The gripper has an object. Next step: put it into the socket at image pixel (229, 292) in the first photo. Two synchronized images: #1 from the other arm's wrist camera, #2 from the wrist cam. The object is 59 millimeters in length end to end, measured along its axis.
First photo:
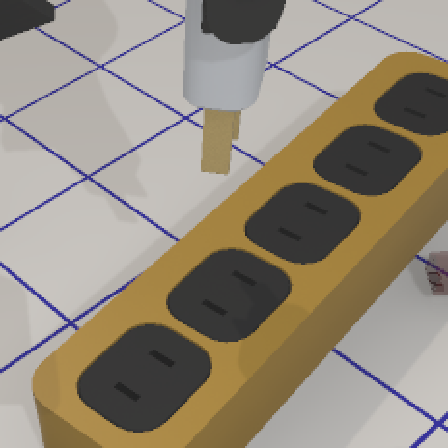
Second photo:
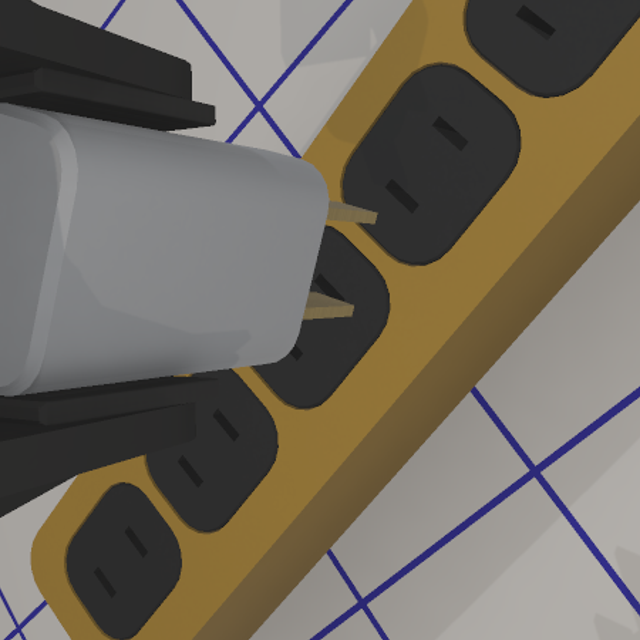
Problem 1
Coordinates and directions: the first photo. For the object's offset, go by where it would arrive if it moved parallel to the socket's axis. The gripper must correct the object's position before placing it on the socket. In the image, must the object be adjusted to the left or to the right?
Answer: To the right
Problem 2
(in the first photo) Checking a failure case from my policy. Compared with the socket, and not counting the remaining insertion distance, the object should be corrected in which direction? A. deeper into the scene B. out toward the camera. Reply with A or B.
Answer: B
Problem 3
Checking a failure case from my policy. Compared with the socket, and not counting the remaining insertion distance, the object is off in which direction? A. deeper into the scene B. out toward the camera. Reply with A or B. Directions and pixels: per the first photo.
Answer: A
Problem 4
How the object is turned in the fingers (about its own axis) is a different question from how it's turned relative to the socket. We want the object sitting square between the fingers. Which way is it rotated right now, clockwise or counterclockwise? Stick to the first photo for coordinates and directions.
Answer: Right now it's rotated clockwise, by 16.5°.
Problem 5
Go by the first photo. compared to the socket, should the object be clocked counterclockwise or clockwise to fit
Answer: clockwise
